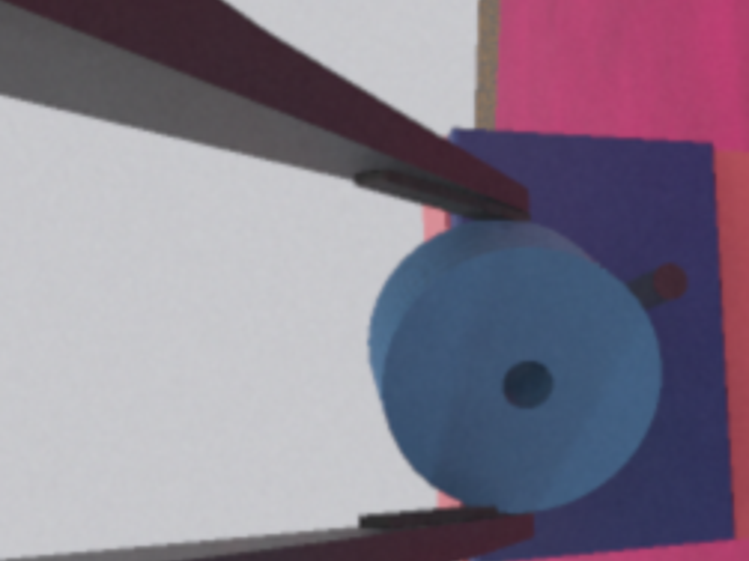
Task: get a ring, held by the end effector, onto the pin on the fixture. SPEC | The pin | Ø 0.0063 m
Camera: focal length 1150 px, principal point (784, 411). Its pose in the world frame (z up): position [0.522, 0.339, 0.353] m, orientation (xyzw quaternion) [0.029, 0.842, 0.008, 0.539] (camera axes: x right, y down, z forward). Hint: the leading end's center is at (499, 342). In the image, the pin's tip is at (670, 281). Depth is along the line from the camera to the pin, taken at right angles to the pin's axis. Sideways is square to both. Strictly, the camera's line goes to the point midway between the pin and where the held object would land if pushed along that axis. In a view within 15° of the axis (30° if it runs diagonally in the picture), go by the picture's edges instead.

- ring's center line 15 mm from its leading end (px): (518, 371)
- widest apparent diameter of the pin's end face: 37 px
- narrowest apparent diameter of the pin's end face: 34 px
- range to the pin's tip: 19.9 cm
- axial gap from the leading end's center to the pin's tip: 8.2 mm
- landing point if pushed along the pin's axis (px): (489, 347)
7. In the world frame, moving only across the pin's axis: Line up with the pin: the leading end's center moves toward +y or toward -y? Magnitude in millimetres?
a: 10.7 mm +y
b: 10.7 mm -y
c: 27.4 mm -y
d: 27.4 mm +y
b
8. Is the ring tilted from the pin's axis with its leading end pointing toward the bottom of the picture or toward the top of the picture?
up
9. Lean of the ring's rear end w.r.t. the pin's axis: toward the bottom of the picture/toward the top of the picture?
down
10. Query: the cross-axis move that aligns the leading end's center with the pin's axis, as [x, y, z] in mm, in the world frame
[0.0, -10.7, -31.2]
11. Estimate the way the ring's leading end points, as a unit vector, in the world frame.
[0.93, -0.36, -0.01]
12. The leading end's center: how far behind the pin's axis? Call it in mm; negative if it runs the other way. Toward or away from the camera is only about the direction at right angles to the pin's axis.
-32.9
